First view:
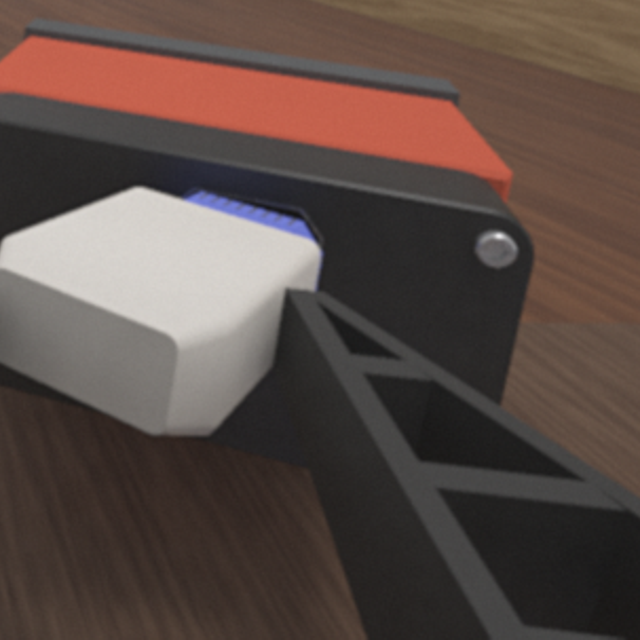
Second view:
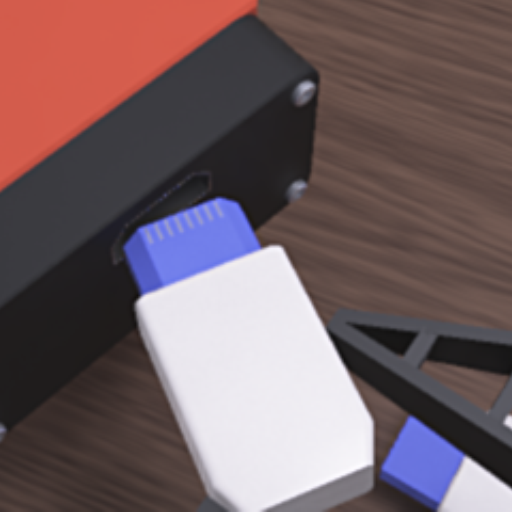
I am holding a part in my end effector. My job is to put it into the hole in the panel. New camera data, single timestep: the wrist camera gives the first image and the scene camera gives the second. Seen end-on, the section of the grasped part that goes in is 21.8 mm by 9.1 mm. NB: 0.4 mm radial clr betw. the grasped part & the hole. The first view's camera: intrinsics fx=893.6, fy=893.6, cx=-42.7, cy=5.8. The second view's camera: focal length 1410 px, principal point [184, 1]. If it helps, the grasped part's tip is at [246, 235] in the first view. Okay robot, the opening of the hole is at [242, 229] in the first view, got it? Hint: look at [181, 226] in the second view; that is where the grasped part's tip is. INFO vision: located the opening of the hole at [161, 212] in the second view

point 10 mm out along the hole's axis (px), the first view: [242, 256]
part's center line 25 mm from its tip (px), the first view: [183, 275]
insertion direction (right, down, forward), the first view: [0.30, -0.16, 0.94]
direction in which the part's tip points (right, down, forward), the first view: [0.58, 0.01, 0.81]
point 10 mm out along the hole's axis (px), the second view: [198, 250]
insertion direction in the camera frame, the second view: [-0.65, -0.59, 0.47]
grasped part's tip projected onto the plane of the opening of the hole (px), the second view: [163, 208]
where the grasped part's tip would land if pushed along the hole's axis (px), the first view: [245, 223]
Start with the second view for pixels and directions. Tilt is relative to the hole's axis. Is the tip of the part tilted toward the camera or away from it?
away
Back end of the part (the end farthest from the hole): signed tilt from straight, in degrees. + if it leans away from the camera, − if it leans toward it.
-12°
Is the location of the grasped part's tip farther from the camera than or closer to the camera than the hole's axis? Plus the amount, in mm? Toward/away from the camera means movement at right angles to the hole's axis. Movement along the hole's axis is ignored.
1 mm closer
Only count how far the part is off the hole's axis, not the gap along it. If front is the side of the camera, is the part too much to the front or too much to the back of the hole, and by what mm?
Too much to the front, 1 mm.
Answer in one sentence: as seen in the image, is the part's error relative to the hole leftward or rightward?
Its error is rightward.
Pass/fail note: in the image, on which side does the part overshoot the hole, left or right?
Right
